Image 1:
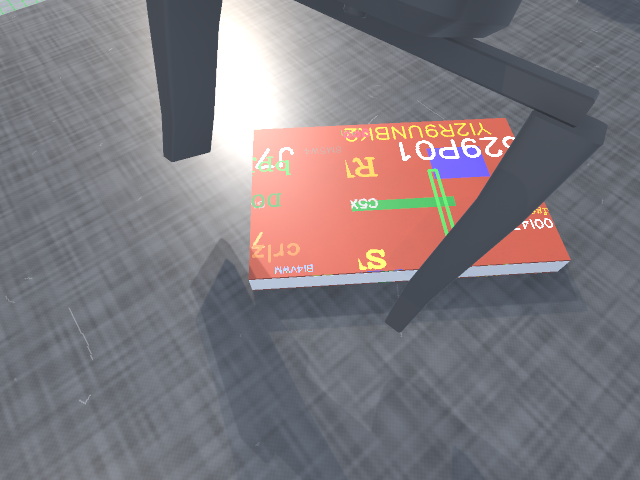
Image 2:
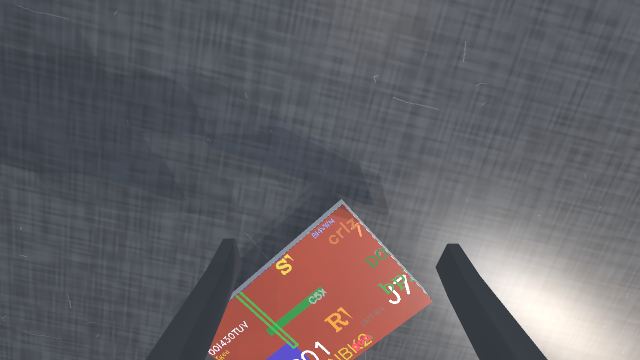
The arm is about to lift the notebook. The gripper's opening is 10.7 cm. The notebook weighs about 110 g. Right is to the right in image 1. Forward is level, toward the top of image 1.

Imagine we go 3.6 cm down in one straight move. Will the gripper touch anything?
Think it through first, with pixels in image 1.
Path of the gripper's tip: [282, 222] to [289, 265]
Height above the table: 3.3 cm to -0.4 cm
After 2.9 cm, a finger hits the table at [407, 325].
Answer: Yes
